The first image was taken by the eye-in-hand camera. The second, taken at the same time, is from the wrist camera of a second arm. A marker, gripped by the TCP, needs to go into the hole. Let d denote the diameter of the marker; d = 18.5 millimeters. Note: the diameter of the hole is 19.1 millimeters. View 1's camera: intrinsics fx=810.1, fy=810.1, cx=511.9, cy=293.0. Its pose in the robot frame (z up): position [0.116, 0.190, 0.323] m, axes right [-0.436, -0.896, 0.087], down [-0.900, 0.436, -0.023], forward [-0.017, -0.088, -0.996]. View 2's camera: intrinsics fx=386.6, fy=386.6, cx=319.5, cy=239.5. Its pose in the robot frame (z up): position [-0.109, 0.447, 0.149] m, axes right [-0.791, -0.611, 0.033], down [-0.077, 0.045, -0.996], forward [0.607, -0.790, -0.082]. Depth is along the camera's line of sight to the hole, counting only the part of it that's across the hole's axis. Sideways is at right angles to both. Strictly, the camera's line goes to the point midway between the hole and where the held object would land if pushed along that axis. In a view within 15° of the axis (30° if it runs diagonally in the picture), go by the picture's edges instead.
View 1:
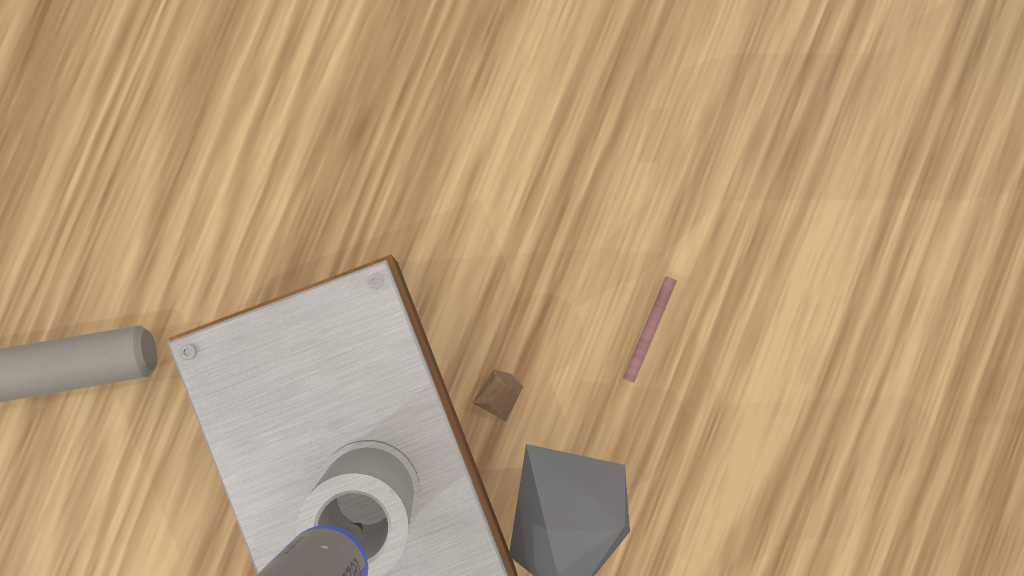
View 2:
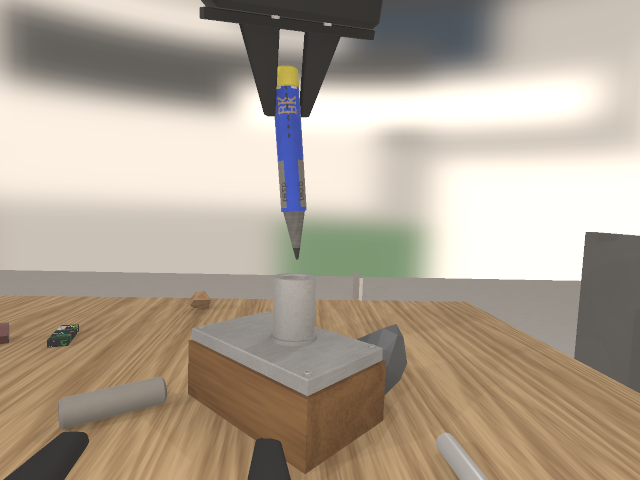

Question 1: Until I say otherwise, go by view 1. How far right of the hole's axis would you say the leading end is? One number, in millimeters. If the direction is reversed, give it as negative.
1.2
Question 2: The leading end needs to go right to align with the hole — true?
no
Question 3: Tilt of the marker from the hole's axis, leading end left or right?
right
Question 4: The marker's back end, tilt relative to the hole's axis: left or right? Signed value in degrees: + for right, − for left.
-5
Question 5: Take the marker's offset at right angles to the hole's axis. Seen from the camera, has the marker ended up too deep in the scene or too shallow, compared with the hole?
Too shallow
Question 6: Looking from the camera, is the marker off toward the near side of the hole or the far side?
Near side
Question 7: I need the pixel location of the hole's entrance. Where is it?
(352, 529)
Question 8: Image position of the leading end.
(358, 525)
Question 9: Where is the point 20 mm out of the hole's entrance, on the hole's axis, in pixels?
(343, 550)
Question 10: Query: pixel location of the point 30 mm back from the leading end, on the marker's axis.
(331, 560)
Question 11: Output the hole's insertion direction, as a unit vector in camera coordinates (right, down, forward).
[-0.09, 0.02, 1.00]
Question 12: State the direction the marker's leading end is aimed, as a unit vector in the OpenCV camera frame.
[0.01, 0.03, 1.00]
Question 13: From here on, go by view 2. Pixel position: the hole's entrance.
(295, 276)
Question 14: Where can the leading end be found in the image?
(297, 259)
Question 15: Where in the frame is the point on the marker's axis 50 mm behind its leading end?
(292, 191)
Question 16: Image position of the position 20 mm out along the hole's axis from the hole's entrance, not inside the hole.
(296, 249)
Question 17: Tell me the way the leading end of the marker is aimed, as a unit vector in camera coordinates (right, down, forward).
[0.06, 0.99, 0.12]
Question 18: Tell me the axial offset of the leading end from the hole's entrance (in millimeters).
11.9 mm
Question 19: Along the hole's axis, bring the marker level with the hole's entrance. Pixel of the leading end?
(296, 275)
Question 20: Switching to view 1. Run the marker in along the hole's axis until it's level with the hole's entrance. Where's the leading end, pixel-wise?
(363, 514)
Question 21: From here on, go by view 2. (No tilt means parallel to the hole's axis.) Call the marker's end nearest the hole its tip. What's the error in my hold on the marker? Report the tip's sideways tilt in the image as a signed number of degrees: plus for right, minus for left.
5°
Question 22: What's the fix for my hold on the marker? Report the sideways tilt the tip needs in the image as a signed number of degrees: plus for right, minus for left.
-5°
